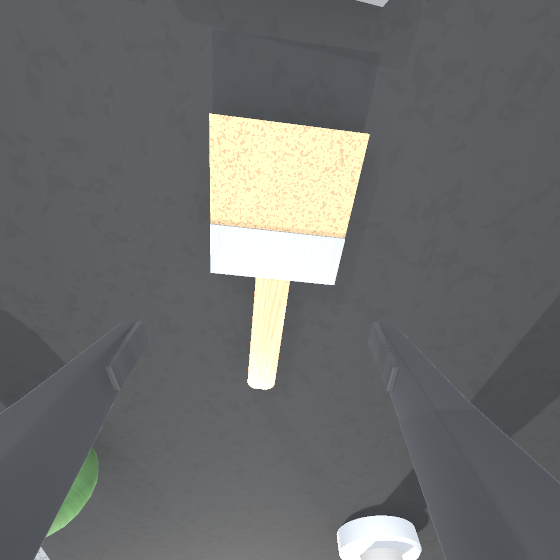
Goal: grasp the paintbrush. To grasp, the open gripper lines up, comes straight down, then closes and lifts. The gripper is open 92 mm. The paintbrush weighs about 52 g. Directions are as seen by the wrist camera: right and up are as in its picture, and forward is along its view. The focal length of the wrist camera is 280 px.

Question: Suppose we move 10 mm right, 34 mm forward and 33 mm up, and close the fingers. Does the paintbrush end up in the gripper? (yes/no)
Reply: yes
